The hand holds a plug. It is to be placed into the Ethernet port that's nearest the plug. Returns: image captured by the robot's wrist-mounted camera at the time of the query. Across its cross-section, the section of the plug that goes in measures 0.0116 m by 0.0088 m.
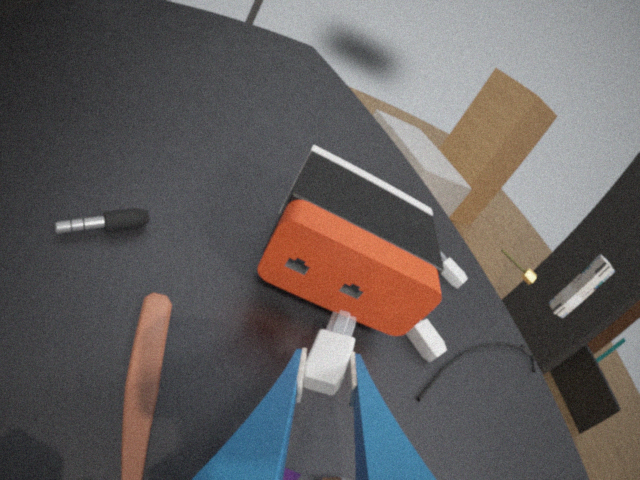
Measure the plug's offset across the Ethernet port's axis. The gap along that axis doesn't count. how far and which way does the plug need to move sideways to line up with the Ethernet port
2.0 mm right

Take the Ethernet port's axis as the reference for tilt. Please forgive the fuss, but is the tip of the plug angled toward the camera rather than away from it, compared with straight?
No

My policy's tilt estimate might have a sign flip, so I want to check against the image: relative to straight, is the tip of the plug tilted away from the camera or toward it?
The tip is tilted away from the camera.

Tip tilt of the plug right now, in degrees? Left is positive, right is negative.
-9.1°

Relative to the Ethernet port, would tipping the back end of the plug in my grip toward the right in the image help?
Yes

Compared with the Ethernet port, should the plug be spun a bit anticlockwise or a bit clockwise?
clockwise

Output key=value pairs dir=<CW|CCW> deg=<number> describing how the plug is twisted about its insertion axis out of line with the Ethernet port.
dir=CCW deg=23.2

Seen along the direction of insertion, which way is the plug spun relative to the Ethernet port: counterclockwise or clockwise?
It's spun counterclockwise.
